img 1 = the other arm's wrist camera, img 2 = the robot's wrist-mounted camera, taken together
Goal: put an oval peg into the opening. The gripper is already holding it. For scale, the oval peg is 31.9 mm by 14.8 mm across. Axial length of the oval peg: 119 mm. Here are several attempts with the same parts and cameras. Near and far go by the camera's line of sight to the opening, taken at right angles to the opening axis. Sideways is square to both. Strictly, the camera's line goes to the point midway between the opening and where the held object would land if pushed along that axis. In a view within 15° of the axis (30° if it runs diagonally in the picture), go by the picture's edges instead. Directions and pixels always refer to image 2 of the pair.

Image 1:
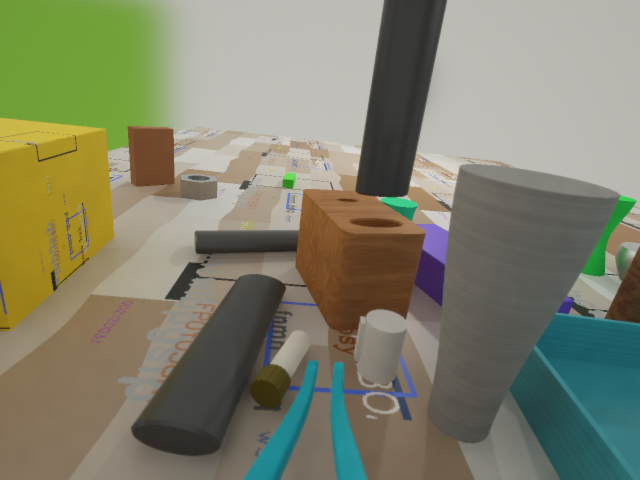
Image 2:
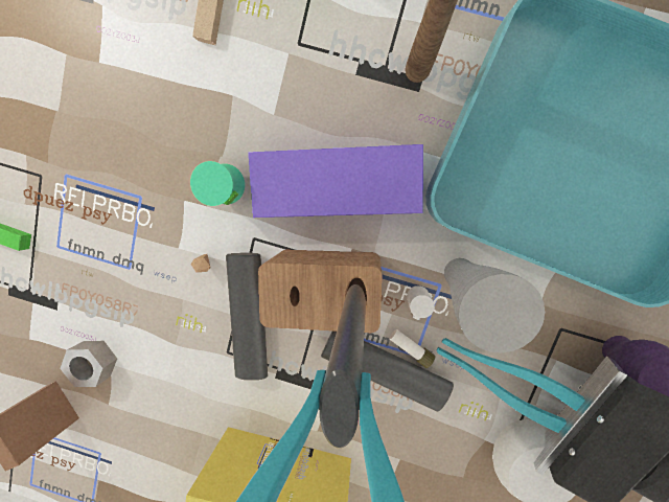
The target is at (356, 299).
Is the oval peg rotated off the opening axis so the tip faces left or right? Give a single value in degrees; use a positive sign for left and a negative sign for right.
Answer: 0
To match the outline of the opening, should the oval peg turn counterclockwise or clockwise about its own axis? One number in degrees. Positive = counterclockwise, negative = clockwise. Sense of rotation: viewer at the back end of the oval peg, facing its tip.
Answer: 0
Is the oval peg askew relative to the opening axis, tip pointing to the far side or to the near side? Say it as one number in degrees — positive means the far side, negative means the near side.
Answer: 0
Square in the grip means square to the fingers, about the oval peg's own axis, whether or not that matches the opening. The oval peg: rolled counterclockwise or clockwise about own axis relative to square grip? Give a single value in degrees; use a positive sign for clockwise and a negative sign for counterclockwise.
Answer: 0
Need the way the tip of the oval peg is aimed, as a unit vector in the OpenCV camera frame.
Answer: [0.10, -0.18, 0.98]

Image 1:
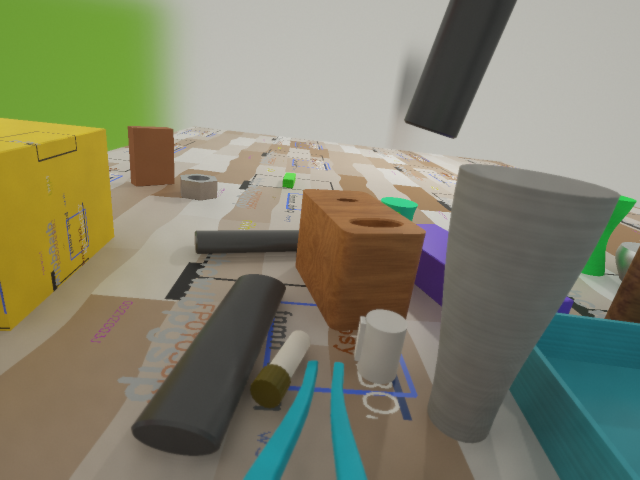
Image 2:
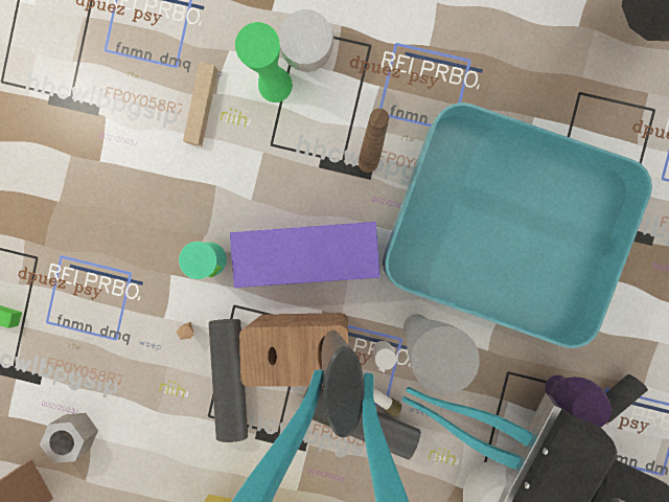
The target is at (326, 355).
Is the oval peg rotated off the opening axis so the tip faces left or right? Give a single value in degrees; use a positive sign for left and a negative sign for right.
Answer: 3
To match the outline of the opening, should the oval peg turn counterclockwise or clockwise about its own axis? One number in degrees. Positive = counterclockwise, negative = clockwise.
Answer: 3
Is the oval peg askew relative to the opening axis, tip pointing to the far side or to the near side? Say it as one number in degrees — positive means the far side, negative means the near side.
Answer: 11
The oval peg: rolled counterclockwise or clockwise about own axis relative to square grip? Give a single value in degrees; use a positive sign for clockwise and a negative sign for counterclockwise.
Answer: -1
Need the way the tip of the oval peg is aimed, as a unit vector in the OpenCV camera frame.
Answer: [-0.05, 0.15, 0.99]

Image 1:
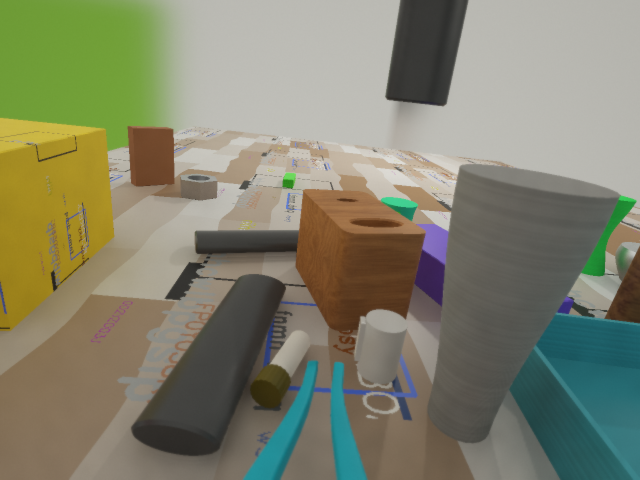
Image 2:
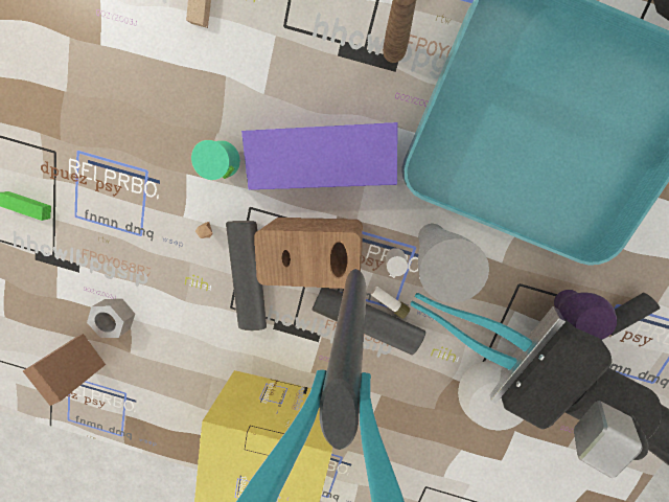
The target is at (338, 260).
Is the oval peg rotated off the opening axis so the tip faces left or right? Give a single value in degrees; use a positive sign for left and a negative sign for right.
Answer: 0
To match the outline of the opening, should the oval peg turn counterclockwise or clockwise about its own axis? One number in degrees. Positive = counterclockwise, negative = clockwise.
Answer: 0
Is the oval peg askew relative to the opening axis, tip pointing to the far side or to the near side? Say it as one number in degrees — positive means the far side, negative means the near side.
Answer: -1
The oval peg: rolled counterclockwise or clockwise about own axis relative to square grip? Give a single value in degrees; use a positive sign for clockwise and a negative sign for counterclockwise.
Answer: 0
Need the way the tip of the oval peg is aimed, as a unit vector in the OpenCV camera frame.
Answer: [0.10, -0.30, 0.95]

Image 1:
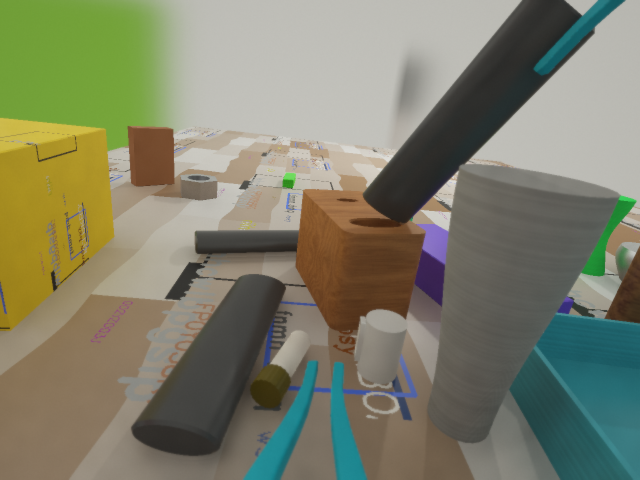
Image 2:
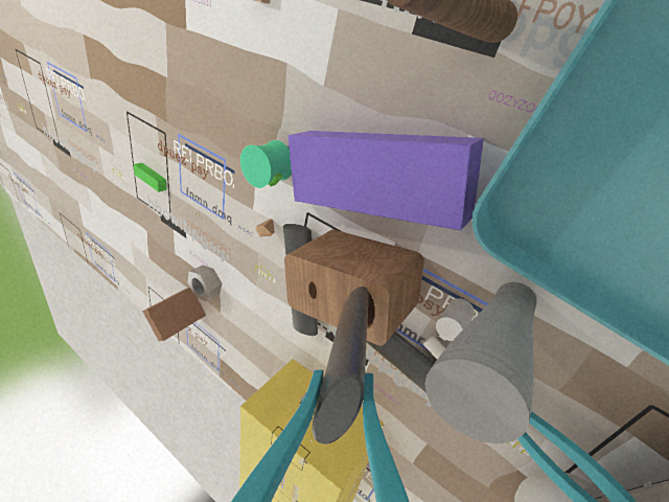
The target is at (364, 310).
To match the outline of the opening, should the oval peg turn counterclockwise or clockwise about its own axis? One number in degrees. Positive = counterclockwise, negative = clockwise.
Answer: 20
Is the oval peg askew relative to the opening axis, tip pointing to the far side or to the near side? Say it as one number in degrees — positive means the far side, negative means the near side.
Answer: 30
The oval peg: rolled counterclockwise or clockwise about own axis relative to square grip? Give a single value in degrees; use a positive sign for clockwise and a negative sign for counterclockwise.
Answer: 25
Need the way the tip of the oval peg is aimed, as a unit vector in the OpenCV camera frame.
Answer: [0.10, -0.18, 0.98]

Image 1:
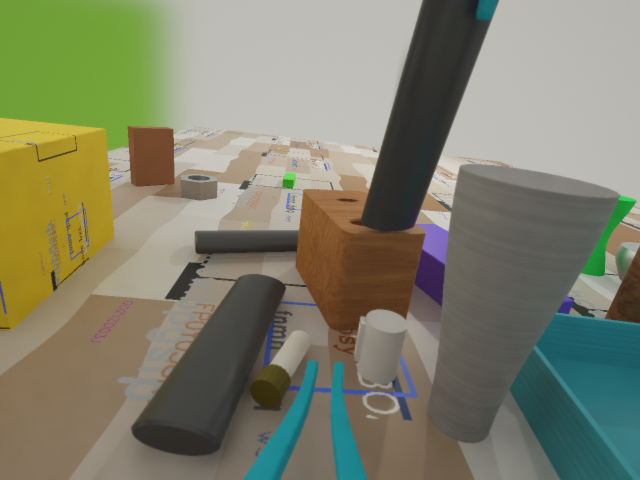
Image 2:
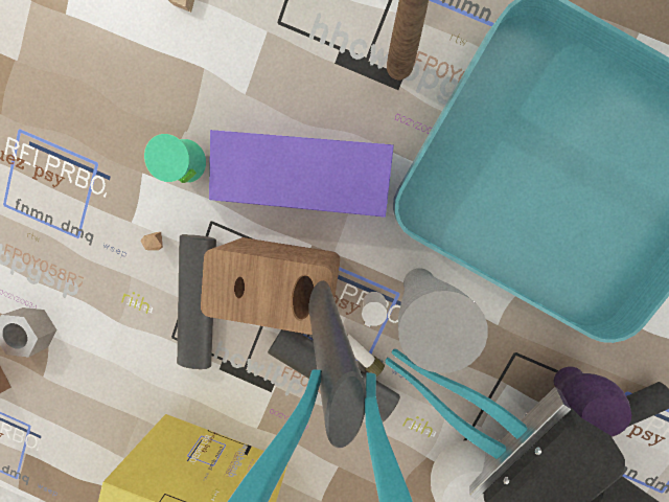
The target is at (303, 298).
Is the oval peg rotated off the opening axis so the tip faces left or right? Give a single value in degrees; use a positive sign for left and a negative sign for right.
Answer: 12
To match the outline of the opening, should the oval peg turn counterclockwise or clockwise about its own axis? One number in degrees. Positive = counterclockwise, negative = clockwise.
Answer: 1
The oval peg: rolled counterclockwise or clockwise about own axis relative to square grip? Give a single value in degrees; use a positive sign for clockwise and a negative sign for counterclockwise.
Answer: 8
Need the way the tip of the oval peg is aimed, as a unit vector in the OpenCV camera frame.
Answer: [-0.13, -0.21, 0.97]

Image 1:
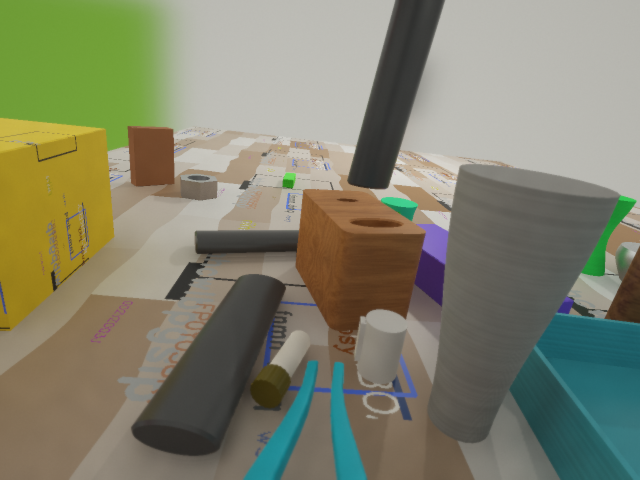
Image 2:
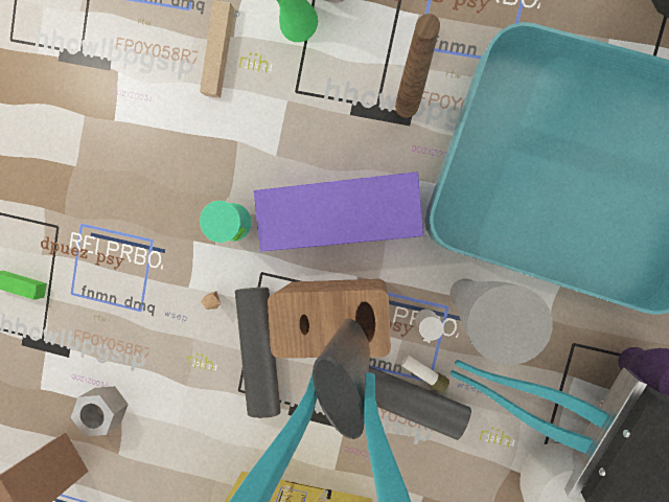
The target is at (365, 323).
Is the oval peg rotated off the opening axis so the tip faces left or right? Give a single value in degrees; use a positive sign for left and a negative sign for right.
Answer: -1
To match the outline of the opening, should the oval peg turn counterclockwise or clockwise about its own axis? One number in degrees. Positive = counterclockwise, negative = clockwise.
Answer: -23
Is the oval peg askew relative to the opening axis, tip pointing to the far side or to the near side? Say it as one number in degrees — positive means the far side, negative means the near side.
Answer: 7
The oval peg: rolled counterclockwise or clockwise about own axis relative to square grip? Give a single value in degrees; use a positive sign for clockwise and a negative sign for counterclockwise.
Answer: -27
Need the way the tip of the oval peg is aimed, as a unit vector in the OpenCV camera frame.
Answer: [0.11, 0.05, 0.99]
